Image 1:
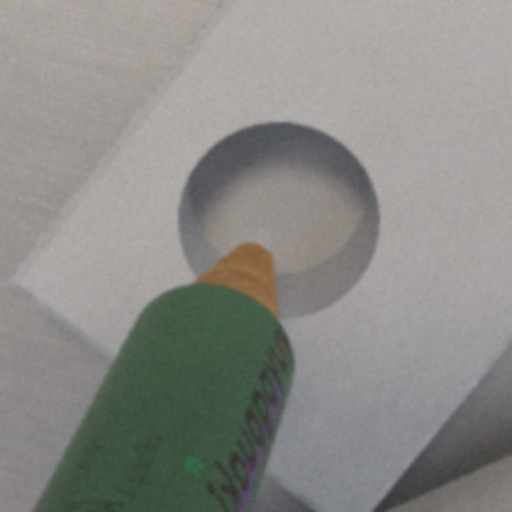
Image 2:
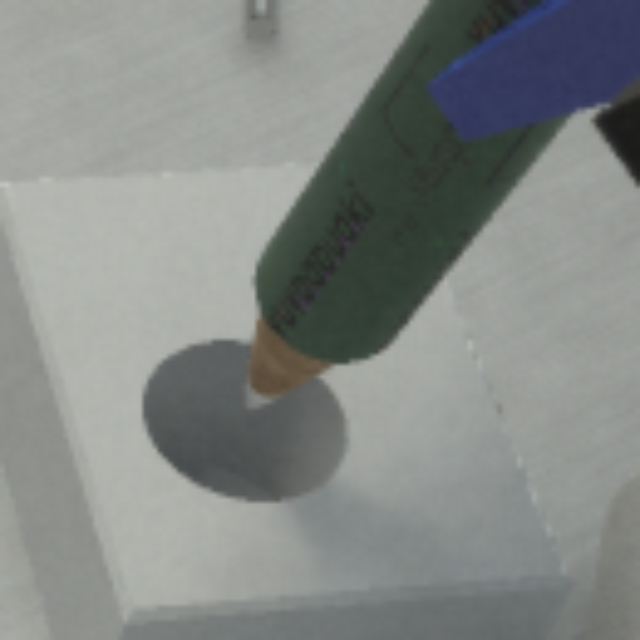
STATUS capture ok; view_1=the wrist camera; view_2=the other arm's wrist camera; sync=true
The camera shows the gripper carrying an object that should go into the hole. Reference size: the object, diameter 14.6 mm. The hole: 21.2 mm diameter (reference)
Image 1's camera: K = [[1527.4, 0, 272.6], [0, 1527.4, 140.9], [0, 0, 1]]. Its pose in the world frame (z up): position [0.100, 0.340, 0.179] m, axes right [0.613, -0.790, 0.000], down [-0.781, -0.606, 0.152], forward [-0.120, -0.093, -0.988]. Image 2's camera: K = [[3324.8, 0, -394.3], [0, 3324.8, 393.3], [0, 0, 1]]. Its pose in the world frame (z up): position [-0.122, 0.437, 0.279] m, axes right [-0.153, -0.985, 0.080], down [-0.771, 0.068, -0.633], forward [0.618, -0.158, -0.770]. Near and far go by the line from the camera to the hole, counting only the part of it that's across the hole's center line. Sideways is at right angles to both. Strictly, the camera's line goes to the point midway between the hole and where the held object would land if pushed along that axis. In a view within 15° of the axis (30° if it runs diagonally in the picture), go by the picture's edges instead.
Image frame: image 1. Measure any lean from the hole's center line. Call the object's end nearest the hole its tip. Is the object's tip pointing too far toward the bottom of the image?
No
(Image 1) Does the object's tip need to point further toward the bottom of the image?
Yes
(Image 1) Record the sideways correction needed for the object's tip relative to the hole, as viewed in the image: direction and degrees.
Left, 10°
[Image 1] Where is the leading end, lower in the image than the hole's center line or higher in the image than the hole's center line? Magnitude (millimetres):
lower, 0.5 mm
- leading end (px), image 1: (263, 235)
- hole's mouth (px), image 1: (278, 221)
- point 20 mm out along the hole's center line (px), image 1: (279, 266)
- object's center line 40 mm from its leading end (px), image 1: (174, 447)
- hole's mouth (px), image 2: (245, 419)
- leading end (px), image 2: (249, 403)
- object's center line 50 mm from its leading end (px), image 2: (417, 173)
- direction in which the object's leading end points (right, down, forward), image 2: [-0.11, 0.40, 0.91]
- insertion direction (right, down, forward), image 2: [-0.08, 0.63, 0.77]
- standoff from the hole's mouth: 4.4 mm
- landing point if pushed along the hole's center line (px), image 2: (239, 431)
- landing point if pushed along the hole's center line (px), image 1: (263, 226)
